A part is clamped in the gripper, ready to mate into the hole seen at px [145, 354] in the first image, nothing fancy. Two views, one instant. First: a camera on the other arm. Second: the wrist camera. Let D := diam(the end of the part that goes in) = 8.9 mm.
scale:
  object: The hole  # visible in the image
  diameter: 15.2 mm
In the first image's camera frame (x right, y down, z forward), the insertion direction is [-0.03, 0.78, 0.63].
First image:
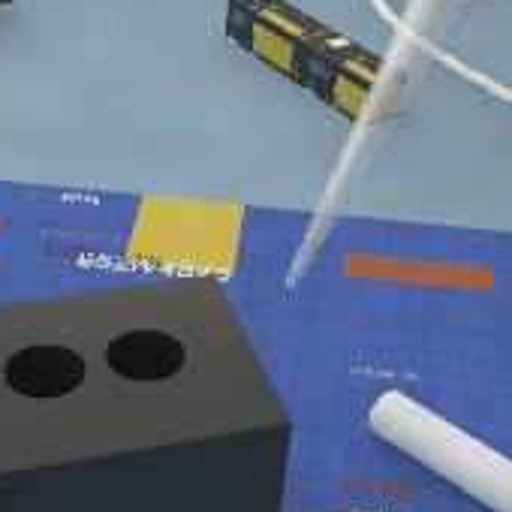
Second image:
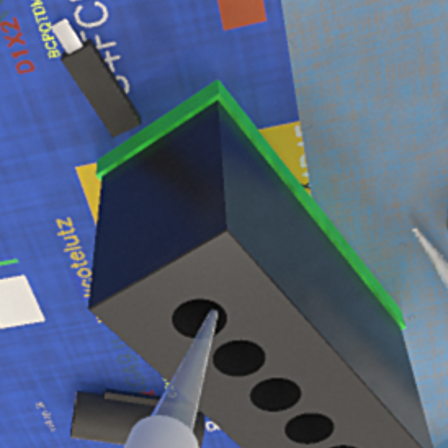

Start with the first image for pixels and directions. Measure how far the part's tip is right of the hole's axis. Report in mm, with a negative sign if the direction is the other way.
24
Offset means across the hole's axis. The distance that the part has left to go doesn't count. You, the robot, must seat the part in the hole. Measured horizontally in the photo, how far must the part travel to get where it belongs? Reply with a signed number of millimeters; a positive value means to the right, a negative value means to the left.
-24 mm
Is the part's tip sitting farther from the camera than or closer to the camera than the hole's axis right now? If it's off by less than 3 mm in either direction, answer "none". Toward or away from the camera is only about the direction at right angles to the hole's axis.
closer
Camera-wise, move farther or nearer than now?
Farther
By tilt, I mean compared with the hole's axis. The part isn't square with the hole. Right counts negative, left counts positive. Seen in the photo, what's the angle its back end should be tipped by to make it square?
19°
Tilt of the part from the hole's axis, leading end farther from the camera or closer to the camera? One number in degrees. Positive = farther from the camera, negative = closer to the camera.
-7
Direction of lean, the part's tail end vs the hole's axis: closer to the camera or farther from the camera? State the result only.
farther
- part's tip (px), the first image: [289, 285]
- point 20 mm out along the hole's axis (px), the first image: [147, 268]
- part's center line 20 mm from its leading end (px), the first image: [343, 183]
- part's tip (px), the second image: [213, 313]
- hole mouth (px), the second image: [199, 319]
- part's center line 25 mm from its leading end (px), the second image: [193, 365]
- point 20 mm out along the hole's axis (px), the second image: [201, 373]
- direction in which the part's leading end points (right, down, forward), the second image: [0.23, -0.44, 0.87]
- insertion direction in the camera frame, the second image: [0.03, -0.69, 0.73]
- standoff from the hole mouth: 26 mm
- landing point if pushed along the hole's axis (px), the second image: [210, 243]
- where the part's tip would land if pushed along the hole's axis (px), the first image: [274, 398]
